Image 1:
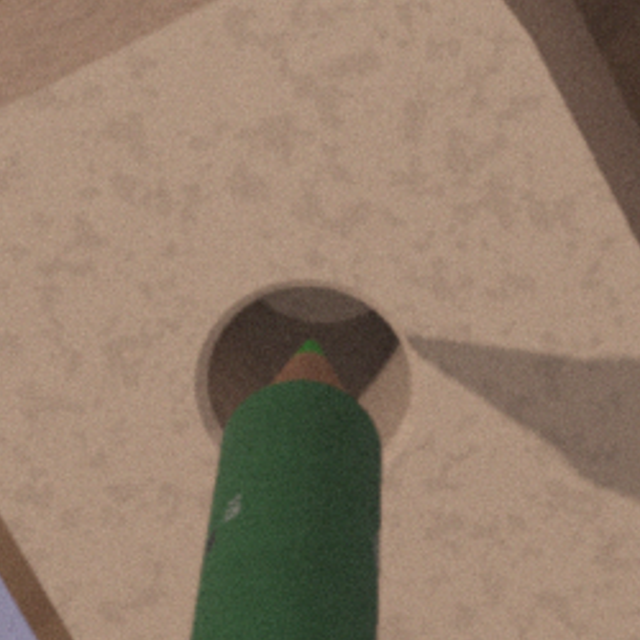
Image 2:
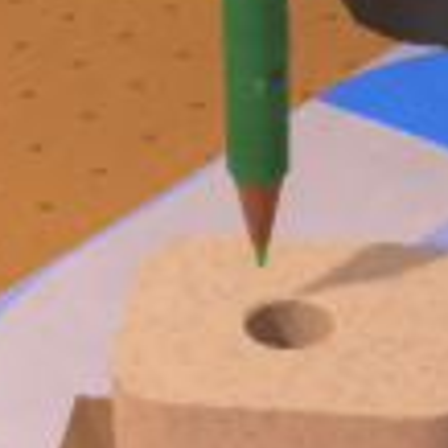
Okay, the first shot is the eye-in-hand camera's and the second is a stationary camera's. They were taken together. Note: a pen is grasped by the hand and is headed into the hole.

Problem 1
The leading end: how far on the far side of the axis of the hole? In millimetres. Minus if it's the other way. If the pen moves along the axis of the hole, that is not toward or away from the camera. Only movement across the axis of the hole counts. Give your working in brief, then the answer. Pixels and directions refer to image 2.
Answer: Image 2: leading end at (260, 265), hole at (290, 320)
Image 1: leading end at (311, 347), hole at (308, 386)
Let g be the gap along the axis, d the offset away from image 2's camera, and s the offset to the right in image 2
s ≈ -4.8 mm
In image 2 it looks 9.2 mm out along the axis: 0.83 g + 0.56 d = 9.2
In image 1 it looks -2.7 mm out along the axis: 0.38 g - 0.6 d + 0.71 s = -2.7
Solving: g = 8.3 mm, d = 4.1 mm
=> 4.1
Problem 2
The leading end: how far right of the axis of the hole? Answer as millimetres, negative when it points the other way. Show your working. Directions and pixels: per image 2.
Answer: Leading end at (260, 265), hole at (290, 320)
Gap along the axis ≈ 8.4 mm
Pushed straight in, it lands at (261, 307)
Its miss has a component of 28.9 px left
Scale that way ≈ 5.97 px/mm
Offset = 28.9 / 5.97 = 4.8 mm
=> -4.8
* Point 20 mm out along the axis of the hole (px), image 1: (298, 501)
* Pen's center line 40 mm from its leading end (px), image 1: (287, 608)
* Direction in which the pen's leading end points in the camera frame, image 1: [0.03, -0.25, 0.97]
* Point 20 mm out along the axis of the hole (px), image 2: (289, 217)
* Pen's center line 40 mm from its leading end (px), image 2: (255, 46)
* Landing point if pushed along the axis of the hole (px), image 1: (315, 304)
